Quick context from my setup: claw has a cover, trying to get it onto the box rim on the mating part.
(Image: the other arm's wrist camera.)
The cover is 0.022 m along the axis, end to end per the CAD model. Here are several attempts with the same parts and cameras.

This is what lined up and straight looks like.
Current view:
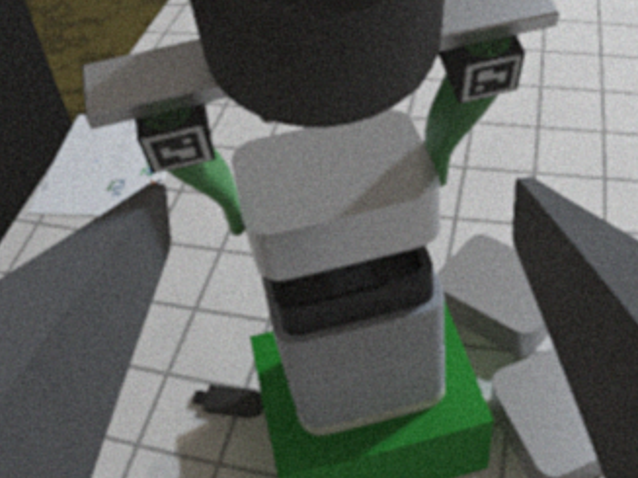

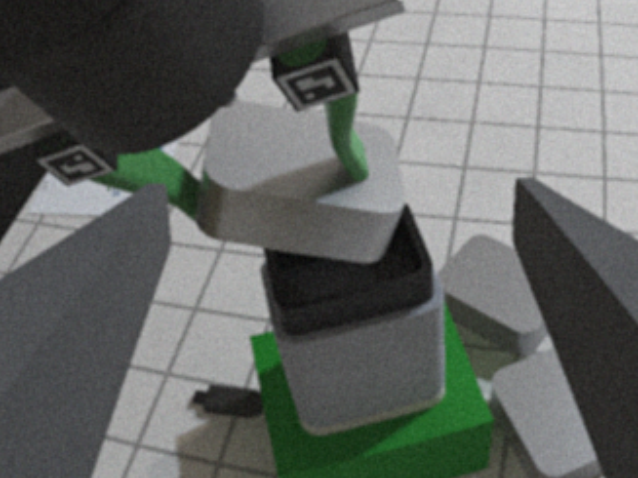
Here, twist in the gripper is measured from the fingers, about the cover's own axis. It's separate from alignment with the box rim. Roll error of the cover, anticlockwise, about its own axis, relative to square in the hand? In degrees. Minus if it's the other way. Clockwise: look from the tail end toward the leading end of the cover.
2
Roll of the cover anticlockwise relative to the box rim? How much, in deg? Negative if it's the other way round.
-10
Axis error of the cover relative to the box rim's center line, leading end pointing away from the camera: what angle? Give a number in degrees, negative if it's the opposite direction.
-1
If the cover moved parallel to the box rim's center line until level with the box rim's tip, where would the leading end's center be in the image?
(302, 257)
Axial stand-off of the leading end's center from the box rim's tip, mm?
27.5 mm

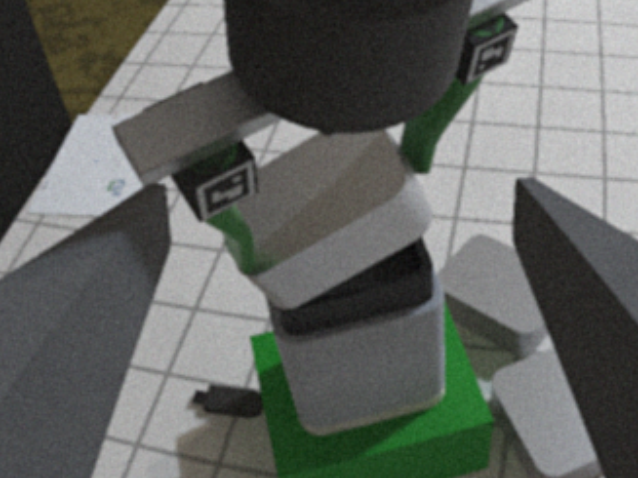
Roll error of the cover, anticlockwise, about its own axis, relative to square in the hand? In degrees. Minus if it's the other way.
-20
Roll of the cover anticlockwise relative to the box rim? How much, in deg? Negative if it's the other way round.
2
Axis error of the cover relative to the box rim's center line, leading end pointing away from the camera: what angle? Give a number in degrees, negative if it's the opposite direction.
3
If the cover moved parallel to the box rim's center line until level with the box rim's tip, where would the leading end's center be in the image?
(344, 252)
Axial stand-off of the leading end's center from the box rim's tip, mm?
14.0 mm

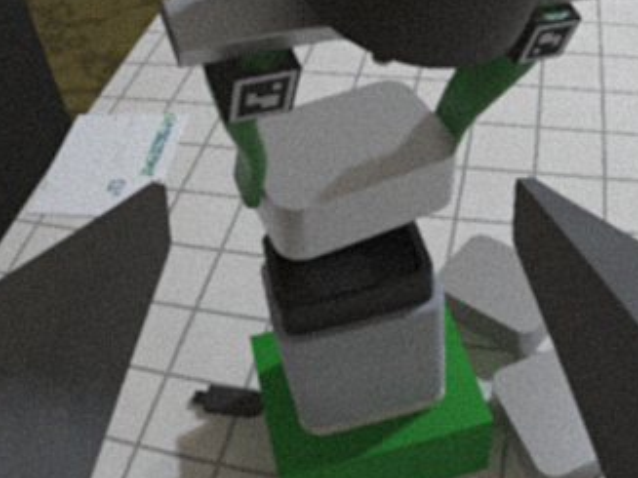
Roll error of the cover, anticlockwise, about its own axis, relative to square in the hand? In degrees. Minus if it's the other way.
0
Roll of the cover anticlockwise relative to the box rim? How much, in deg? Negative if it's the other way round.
12
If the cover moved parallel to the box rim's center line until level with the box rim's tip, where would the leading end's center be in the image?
(355, 247)
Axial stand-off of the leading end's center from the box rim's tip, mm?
29.3 mm

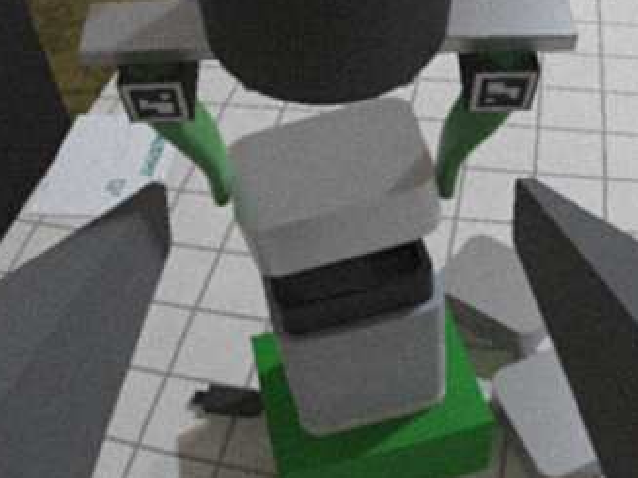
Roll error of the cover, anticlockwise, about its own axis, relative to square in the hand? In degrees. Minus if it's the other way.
9
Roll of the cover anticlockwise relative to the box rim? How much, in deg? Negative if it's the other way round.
-3
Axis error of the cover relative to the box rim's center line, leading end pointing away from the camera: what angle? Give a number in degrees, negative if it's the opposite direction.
1
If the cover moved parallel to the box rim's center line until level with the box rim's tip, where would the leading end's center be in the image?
(347, 257)
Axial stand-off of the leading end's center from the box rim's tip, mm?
26.0 mm
